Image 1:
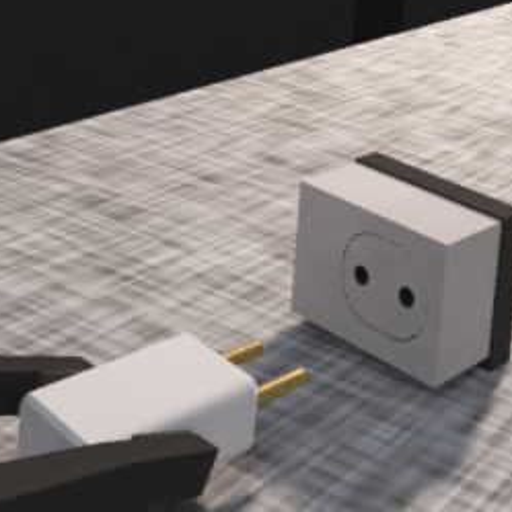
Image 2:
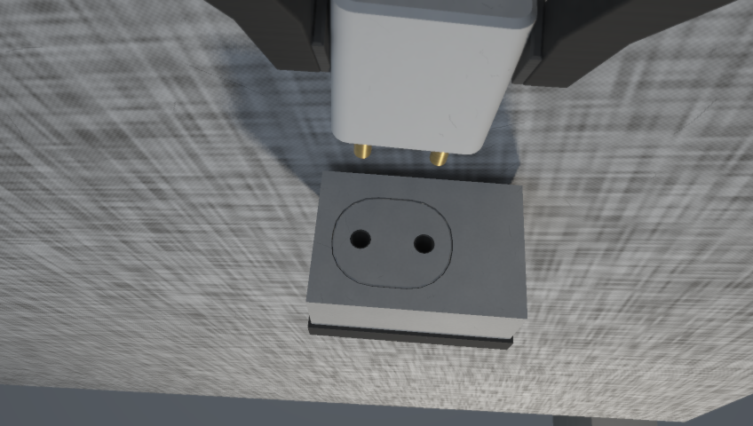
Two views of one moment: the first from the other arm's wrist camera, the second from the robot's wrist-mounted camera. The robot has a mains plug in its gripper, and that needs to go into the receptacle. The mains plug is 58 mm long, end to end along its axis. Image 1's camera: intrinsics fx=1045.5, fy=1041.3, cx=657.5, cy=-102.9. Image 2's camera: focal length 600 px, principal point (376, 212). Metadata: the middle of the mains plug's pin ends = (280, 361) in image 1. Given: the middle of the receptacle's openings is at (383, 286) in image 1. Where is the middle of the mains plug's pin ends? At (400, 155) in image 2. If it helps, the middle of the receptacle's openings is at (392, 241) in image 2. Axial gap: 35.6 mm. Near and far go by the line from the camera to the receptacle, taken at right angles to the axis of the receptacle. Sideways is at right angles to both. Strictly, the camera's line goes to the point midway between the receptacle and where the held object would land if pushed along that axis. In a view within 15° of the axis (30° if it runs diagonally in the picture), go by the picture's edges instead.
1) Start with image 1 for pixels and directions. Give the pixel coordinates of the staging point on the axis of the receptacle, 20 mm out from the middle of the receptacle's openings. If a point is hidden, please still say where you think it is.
(329, 310)

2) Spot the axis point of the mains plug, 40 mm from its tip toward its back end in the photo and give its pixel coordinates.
(133, 426)

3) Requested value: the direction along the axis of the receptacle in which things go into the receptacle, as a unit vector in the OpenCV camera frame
[0.54, -0.03, 0.84]

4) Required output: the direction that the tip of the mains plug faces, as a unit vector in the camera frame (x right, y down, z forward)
[0.57, -0.02, 0.82]

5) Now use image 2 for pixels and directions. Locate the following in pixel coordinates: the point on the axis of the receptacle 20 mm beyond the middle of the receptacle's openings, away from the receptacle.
(395, 212)

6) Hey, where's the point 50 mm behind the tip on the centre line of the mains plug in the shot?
(429, 7)

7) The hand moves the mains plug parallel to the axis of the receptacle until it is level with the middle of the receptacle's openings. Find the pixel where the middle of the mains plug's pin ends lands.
(393, 216)

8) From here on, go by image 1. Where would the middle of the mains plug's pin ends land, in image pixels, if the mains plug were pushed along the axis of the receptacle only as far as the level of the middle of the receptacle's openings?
(381, 312)

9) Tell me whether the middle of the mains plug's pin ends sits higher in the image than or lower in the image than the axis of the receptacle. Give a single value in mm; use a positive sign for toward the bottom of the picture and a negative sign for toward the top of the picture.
7

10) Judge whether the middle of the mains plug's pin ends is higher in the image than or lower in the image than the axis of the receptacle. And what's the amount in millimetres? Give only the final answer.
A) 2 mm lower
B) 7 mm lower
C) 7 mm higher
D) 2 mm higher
B

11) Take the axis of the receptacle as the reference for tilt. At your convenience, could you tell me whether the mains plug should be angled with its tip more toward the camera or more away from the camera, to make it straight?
Away

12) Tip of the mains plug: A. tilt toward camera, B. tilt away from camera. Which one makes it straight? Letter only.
B

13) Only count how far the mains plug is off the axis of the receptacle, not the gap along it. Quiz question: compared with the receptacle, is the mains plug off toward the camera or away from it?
Away from it

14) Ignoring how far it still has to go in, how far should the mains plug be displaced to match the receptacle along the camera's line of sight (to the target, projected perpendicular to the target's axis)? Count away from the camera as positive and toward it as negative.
-5 mm

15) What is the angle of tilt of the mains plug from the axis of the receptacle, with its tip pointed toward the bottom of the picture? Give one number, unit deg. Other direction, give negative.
2

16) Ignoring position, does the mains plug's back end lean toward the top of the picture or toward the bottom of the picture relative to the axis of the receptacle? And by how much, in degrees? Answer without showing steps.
Up, 2°
